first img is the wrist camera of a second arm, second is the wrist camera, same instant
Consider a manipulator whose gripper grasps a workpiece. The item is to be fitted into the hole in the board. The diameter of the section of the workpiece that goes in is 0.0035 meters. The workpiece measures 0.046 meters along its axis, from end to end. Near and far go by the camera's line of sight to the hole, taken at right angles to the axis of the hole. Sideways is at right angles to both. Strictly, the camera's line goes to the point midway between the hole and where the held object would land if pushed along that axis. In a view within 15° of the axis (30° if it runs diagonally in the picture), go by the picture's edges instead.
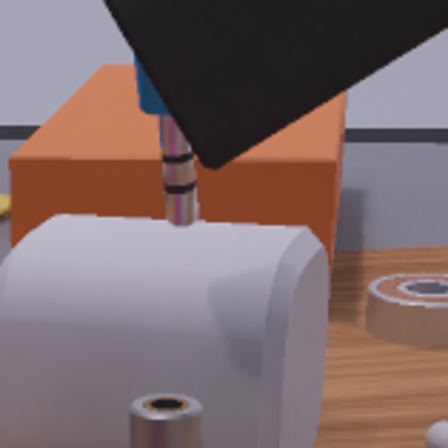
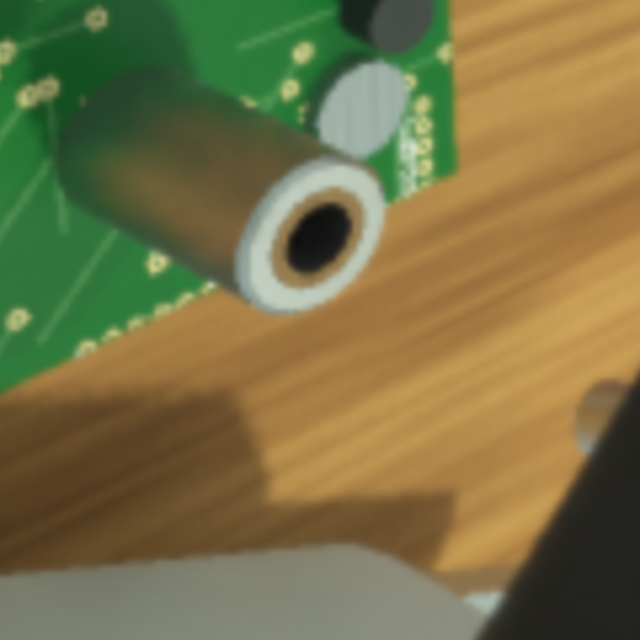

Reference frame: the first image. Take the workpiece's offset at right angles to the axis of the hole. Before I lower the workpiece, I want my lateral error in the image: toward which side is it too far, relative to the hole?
The right.
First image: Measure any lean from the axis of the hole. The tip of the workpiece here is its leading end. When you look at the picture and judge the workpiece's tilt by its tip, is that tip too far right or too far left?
The tip is too far right.
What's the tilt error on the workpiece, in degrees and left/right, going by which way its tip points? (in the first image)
6° right
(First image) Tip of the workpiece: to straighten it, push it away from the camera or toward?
Toward
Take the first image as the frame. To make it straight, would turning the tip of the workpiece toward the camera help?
Yes
